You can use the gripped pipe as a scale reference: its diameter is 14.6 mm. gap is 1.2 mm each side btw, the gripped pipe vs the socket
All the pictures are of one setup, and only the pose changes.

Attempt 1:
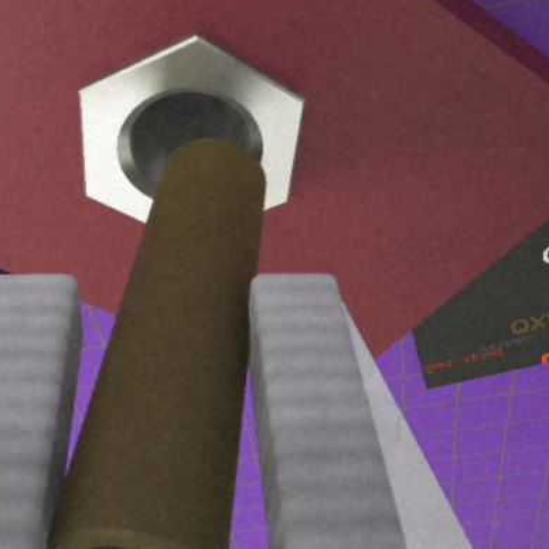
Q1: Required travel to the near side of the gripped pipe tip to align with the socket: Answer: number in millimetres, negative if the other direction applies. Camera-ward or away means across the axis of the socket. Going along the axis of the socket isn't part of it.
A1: 4
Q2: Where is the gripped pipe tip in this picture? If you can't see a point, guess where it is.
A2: [213, 181]
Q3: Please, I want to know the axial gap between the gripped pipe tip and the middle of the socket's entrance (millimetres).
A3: 2 mm

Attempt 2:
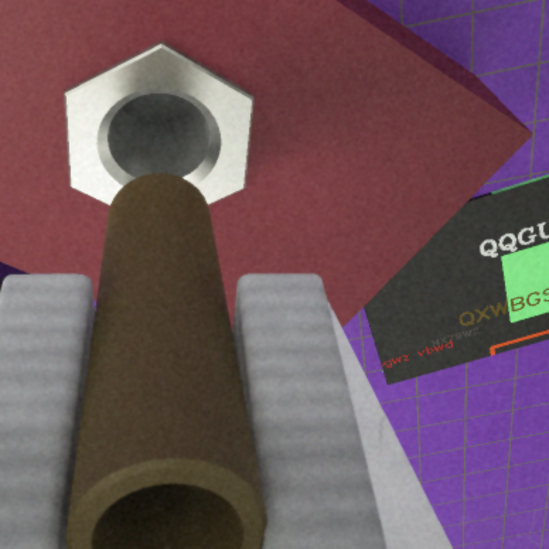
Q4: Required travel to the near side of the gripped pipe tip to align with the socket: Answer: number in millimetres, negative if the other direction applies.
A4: 2
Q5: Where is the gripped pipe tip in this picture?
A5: [159, 220]
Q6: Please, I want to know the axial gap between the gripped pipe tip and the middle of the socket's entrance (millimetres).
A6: 18 mm

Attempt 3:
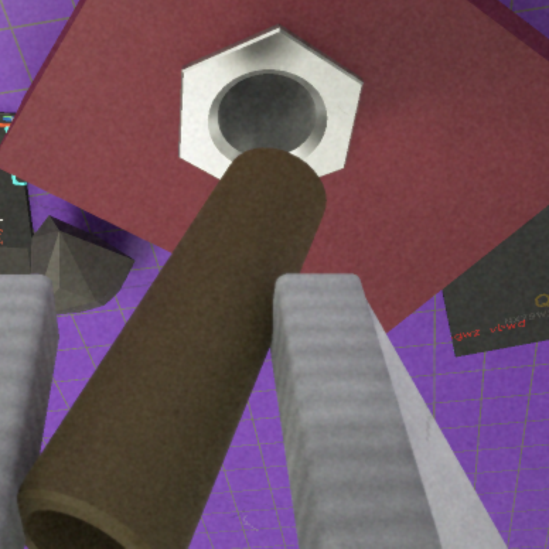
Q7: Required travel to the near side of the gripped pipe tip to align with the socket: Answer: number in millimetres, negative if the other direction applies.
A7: -4
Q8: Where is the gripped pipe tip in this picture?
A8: [274, 193]
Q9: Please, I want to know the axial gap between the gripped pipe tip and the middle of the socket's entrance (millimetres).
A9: 24 mm

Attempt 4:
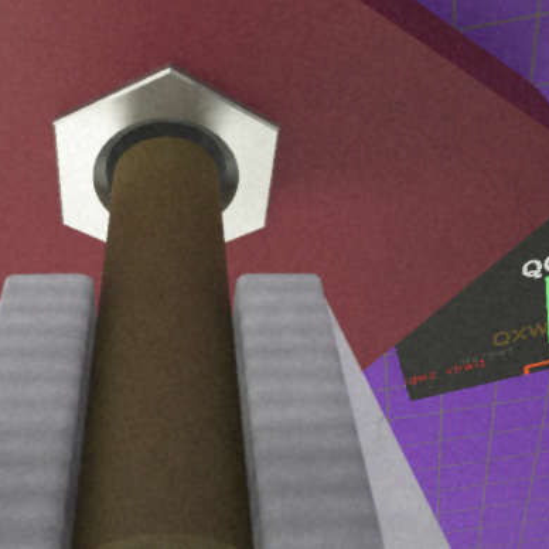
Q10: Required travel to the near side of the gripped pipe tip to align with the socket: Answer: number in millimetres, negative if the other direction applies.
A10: 0
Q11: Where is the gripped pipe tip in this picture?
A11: [166, 180]
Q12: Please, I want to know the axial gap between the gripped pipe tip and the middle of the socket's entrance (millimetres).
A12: 0 mm

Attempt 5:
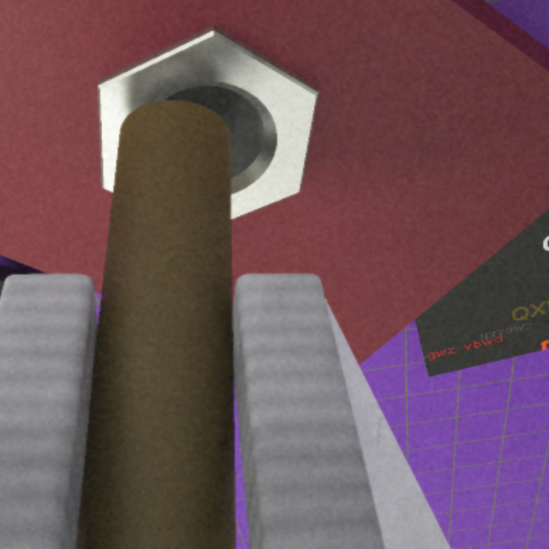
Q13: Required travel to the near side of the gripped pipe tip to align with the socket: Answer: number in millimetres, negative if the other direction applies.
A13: -5
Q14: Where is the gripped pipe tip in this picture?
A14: [175, 137]
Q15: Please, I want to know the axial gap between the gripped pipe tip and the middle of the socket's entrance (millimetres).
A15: 5 mm

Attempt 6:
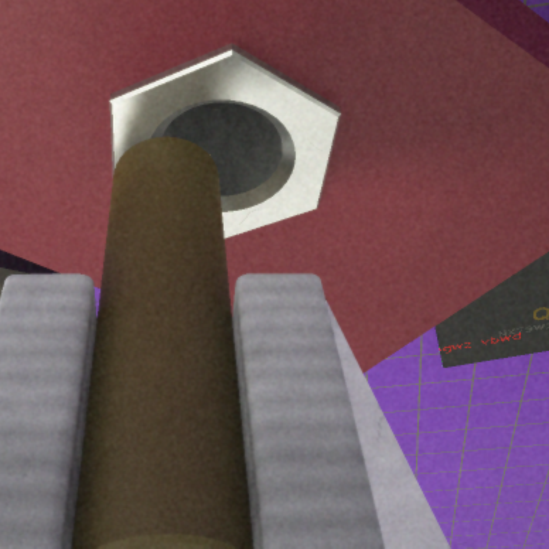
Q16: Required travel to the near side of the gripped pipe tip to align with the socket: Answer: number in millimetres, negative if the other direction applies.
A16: 3
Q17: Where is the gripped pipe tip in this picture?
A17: [166, 180]
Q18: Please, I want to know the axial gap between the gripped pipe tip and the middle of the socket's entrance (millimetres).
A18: 1 mm

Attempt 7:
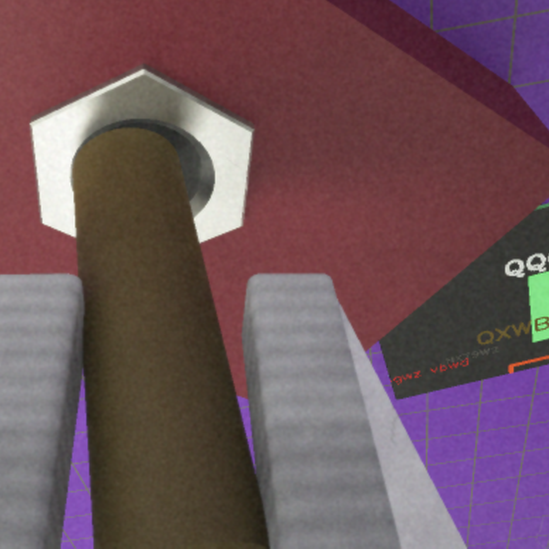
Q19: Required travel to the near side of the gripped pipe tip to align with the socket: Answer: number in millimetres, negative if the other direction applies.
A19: -2
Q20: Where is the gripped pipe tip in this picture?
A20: [126, 170]
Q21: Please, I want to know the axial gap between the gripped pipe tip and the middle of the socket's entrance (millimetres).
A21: 1 mm

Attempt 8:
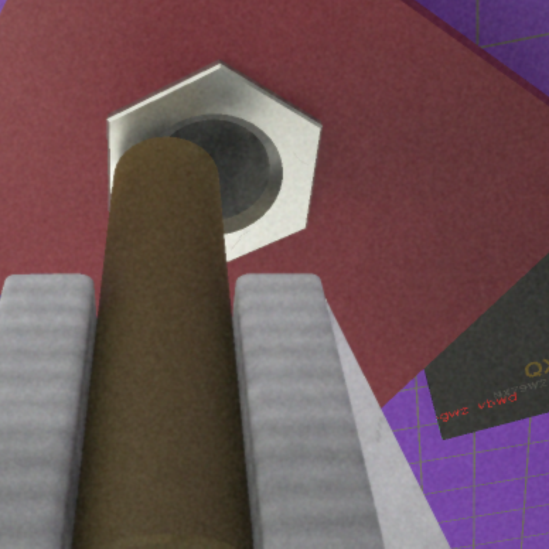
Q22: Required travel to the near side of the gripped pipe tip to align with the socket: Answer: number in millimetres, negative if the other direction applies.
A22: -2
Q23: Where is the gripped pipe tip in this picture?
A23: [166, 180]
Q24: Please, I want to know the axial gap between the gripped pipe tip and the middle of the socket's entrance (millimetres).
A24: 3 mm
